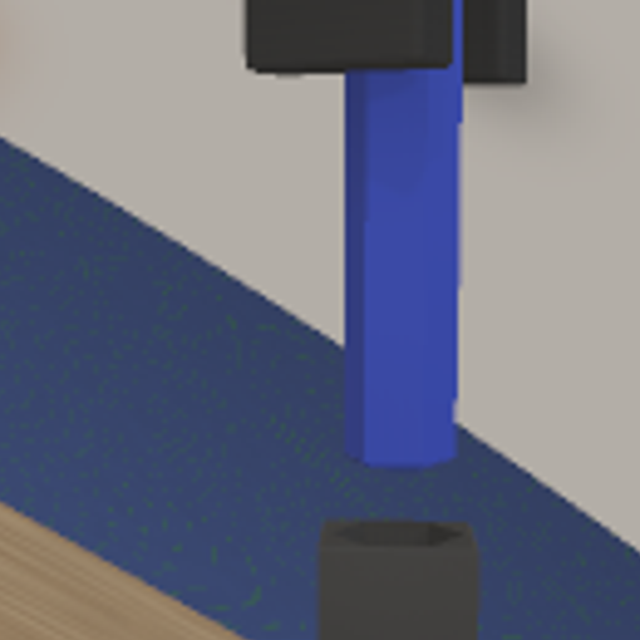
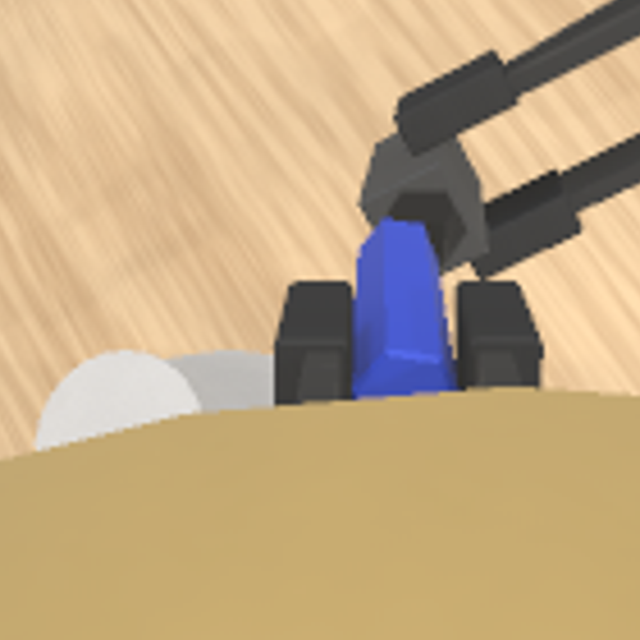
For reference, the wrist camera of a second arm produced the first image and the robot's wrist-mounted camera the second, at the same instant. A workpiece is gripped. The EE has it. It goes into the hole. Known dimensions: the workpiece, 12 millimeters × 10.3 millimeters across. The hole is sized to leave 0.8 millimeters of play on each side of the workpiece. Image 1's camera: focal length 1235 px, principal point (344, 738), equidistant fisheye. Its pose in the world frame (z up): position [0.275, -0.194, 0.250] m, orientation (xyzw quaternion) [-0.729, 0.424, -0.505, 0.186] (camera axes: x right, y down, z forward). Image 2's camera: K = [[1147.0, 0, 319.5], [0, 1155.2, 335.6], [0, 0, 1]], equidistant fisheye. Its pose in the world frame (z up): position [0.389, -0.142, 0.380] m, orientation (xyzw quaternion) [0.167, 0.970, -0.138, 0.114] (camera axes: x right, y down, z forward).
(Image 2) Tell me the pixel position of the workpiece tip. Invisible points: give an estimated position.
(397, 253)
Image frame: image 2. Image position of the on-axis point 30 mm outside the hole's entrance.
(417, 294)
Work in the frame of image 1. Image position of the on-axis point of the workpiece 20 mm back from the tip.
(401, 273)
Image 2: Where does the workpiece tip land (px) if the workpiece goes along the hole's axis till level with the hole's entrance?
(399, 239)
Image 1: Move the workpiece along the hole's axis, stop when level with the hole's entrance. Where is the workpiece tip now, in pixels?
(398, 525)
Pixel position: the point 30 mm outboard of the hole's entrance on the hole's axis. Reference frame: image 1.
(401, 245)
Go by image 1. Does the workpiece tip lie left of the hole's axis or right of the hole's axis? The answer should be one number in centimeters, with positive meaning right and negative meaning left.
0.00
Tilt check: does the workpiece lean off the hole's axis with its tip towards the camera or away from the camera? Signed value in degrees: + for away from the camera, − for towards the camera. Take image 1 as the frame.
4
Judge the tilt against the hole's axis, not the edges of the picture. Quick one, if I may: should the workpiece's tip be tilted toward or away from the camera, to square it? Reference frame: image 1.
Toward
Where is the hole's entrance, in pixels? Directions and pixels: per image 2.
(423, 228)
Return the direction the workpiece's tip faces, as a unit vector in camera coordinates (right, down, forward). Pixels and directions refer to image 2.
[0.05, -0.34, 0.94]
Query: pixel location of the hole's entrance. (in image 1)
(397, 533)
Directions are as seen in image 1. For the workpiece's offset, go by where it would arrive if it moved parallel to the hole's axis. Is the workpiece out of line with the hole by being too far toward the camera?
No
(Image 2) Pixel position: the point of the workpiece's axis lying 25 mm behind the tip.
(400, 307)
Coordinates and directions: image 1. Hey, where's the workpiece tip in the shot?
(399, 459)
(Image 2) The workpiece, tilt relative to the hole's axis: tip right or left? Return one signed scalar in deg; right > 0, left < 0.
-3
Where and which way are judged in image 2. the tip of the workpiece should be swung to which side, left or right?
right
